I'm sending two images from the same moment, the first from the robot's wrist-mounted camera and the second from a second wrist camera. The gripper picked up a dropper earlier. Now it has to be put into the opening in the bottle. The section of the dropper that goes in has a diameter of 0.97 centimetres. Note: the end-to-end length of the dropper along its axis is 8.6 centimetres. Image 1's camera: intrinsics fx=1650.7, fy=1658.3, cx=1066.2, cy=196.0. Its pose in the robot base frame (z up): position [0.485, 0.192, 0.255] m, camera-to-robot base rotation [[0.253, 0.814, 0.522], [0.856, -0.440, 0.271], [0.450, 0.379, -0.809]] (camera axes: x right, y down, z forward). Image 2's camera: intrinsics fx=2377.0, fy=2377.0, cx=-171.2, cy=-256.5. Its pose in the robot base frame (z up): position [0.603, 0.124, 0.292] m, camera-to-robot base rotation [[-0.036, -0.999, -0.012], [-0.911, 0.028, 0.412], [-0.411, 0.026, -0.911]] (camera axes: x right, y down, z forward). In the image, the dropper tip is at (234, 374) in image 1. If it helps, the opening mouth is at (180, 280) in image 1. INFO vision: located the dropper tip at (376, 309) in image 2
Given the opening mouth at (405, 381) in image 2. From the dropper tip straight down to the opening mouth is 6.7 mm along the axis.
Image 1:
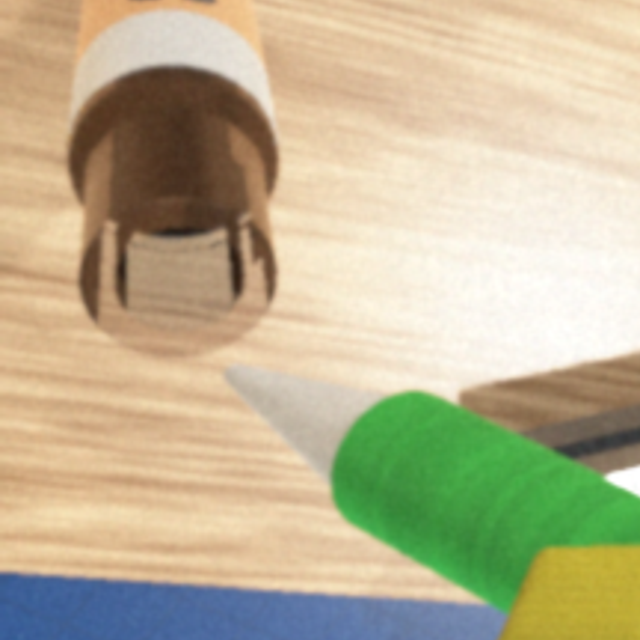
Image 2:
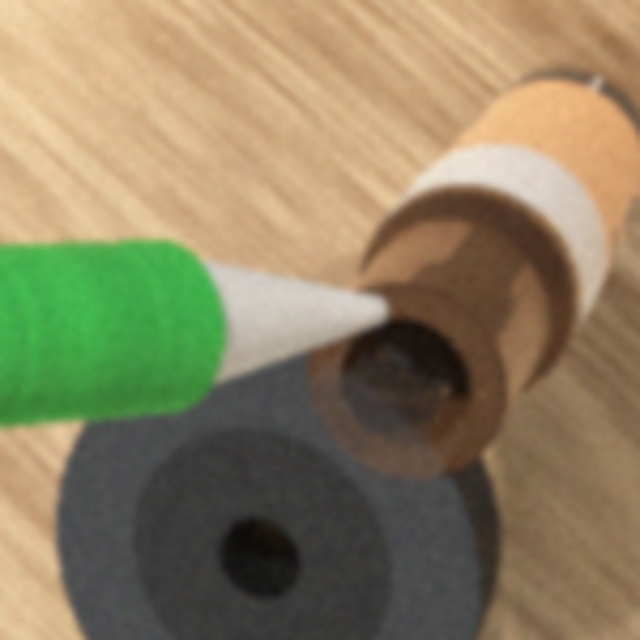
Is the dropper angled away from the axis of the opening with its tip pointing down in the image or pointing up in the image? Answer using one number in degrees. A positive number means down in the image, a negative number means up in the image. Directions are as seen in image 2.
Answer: 7
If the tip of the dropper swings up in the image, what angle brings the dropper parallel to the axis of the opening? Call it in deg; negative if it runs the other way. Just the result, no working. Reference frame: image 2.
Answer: 7
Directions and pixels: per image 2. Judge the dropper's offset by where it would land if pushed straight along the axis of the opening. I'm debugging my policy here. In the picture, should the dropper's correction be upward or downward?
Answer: Downward
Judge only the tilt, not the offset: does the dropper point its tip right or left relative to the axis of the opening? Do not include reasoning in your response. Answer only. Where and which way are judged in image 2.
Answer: Right
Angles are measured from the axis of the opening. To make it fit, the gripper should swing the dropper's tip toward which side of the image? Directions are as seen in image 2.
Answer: Left
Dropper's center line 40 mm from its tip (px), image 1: (531, 531)
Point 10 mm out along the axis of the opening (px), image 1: (182, 330)
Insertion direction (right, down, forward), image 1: [-0.45, -0.38, 0.81]
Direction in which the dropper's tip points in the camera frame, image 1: [-0.82, -0.24, 0.51]
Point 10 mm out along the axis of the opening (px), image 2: (380, 417)
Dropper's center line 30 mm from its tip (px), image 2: (97, 328)
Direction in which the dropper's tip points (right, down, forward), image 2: [0.78, 0.10, 0.61]
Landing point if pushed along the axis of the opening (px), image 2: (393, 289)
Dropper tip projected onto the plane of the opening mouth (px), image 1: (231, 340)
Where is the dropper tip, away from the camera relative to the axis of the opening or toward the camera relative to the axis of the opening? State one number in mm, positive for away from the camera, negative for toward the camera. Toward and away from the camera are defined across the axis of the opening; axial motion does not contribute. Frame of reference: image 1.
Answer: 6.4
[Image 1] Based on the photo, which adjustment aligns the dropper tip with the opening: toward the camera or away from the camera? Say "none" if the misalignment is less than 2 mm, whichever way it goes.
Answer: Toward
